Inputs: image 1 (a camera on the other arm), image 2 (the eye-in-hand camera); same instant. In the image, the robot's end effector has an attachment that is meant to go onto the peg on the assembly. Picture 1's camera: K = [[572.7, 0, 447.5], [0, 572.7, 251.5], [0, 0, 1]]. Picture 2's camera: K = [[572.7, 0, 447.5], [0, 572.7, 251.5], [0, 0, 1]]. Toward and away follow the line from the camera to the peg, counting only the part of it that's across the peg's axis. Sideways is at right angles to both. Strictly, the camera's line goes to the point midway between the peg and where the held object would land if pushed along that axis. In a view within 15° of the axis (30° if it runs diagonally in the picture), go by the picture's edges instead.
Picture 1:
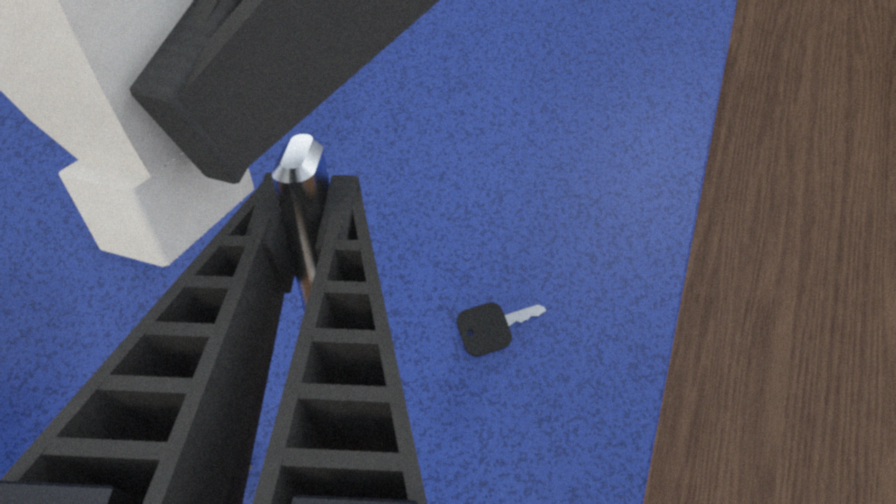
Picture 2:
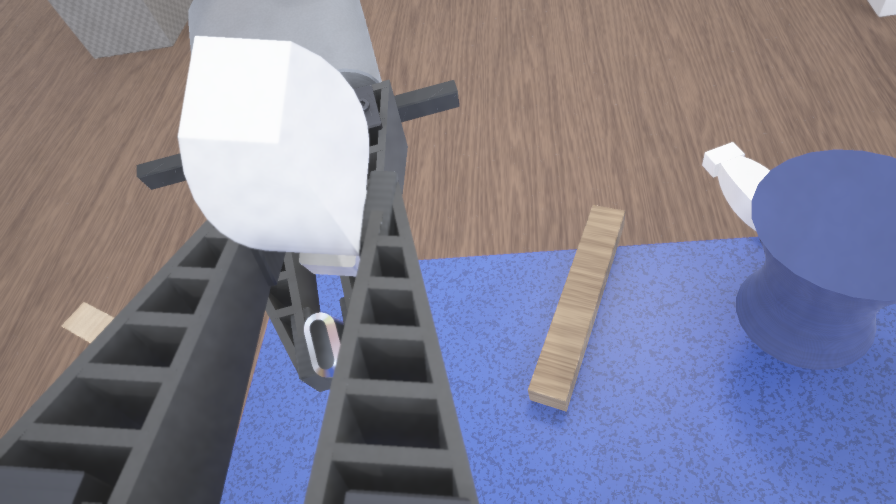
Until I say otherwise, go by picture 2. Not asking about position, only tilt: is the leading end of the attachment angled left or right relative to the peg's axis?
left
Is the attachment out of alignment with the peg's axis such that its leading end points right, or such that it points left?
left
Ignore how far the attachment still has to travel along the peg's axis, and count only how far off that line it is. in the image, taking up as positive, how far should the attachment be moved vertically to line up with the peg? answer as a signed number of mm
-28.8 mm
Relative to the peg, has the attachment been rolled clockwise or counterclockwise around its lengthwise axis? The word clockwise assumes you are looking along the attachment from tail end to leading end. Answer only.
clockwise
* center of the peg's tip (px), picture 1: (296, 150)
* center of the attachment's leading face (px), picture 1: (182, 217)
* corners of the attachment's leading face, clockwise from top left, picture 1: (97, 250), (195, 175), (257, 188), (166, 269)
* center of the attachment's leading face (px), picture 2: (341, 234)
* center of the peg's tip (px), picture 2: (321, 344)
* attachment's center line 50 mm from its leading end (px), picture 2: (293, 168)
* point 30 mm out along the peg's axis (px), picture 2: (286, 336)
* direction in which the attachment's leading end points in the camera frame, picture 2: [-0.01, 0.21, 0.98]
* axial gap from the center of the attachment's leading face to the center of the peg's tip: 3.0 mm
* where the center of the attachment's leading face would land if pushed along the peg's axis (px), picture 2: (343, 236)
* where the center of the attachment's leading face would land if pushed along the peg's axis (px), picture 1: (187, 231)
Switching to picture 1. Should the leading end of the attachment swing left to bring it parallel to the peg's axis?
yes
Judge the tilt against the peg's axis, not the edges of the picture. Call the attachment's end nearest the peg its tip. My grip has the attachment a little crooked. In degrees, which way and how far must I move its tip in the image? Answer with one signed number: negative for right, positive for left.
2°
